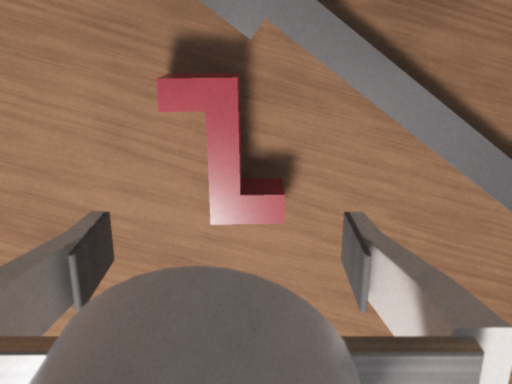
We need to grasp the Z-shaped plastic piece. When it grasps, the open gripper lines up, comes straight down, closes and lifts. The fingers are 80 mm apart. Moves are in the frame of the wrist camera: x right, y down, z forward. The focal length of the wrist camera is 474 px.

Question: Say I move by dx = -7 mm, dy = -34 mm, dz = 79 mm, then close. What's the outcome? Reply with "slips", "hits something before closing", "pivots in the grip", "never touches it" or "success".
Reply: never touches it

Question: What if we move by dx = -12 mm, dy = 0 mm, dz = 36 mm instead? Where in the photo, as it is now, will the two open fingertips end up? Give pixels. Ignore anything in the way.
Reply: (111, 228) and (299, 228)

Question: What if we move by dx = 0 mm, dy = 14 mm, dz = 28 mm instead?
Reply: (133, 262) and (329, 262)

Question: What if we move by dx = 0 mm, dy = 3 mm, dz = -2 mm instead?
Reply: (111, 244) and (342, 244)

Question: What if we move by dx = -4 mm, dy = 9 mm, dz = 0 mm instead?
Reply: (100, 261) and (329, 261)

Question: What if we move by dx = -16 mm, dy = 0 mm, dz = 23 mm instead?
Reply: (90, 230) and (291, 230)

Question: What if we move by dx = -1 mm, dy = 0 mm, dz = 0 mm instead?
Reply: (110, 235) and (339, 236)

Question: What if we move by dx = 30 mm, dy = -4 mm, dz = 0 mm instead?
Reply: (199, 225) and (428, 226)

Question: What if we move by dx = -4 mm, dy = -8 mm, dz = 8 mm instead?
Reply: (108, 212) and (327, 212)
